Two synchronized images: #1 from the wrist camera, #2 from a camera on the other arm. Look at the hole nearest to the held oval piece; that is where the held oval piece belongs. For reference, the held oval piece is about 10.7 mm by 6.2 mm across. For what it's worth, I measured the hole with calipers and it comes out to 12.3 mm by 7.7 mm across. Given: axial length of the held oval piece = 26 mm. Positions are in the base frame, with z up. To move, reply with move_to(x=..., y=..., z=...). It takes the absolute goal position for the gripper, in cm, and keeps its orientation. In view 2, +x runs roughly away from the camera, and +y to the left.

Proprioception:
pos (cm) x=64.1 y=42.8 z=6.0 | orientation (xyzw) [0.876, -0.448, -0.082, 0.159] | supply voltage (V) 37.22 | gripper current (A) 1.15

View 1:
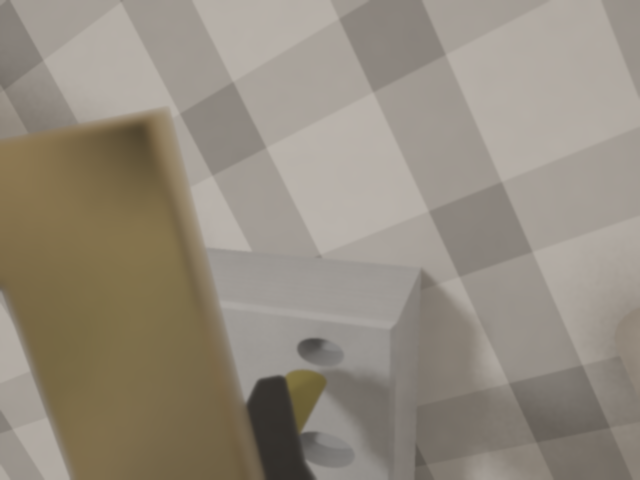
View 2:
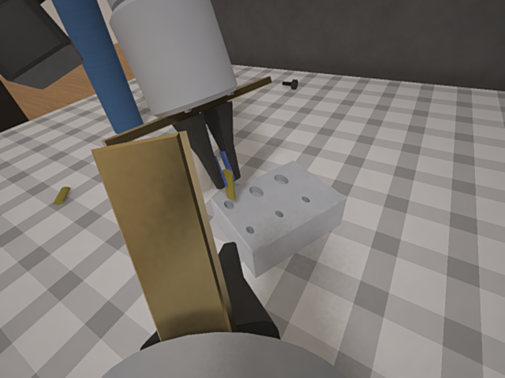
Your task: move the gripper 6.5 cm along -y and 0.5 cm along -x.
move_to(x=63.6, y=36.3, z=6.0)
